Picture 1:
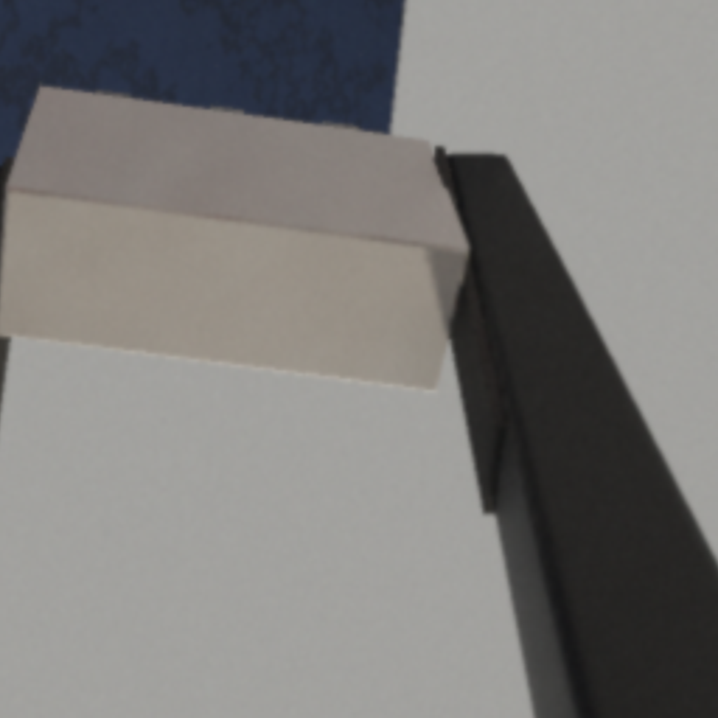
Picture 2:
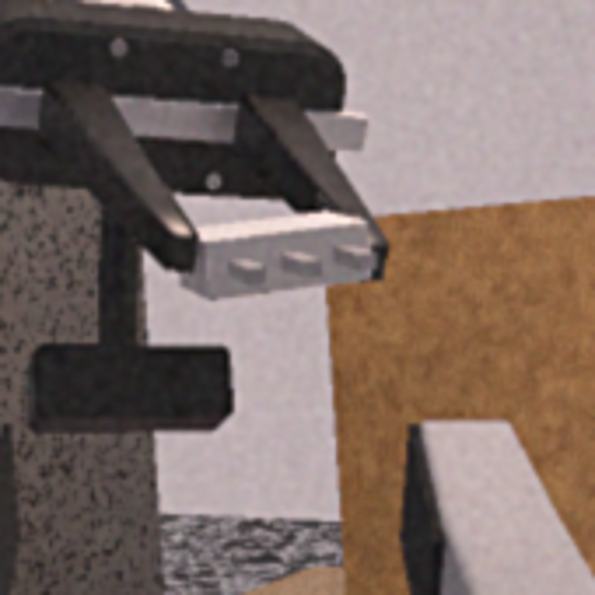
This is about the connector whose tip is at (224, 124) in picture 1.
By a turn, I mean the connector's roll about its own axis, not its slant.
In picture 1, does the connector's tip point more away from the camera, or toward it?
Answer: away
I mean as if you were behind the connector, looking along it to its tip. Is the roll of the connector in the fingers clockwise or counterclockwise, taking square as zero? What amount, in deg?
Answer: 10° clockwise
